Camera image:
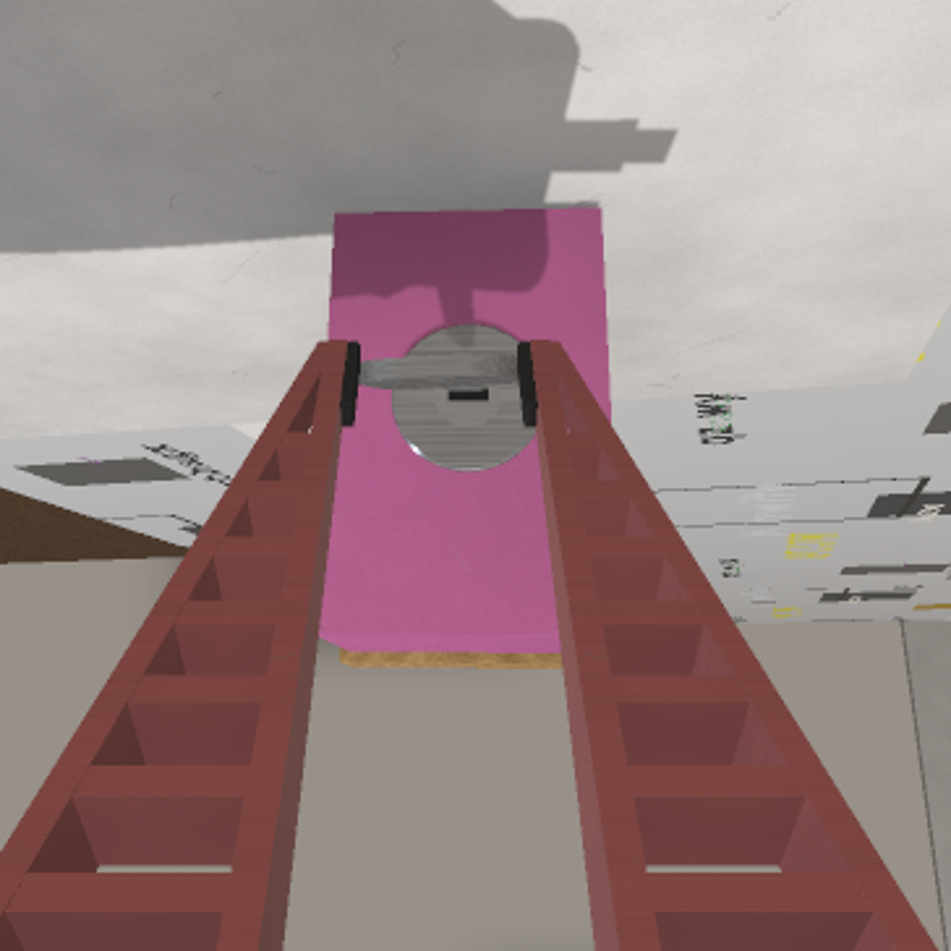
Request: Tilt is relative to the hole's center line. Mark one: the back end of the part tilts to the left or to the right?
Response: left
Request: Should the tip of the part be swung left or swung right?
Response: It should be swung left.
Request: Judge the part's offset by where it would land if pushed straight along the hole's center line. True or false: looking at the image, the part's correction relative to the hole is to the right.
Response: False
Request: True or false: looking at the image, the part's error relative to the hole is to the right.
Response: True
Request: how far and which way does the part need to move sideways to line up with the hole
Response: 1.2 mm left
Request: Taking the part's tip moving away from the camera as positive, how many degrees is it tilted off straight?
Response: 15°
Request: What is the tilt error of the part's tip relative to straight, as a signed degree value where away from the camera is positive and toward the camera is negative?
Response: +15°
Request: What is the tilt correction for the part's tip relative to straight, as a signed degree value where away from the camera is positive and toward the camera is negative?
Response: -15°
